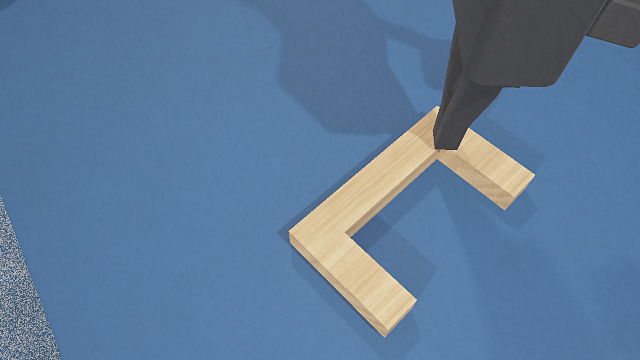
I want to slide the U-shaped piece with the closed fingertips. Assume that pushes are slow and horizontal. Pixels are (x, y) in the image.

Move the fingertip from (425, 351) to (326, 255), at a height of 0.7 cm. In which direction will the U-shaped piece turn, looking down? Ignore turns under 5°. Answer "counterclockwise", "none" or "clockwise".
clockwise
